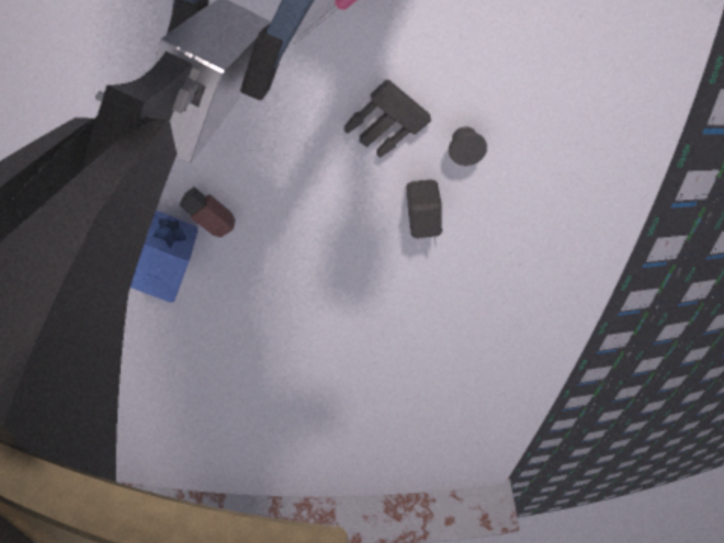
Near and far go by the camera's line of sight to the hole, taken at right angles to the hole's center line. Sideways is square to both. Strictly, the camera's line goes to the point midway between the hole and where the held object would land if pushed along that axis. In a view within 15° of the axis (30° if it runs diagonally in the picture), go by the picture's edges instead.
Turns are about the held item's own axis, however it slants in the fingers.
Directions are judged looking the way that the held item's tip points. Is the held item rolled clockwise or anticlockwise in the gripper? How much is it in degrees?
27° clockwise
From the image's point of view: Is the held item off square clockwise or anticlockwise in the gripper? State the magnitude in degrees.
27° clockwise
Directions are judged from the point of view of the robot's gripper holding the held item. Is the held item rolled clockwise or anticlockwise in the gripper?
clockwise
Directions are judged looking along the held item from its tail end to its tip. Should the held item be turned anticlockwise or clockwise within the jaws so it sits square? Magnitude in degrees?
27° anticlockwise
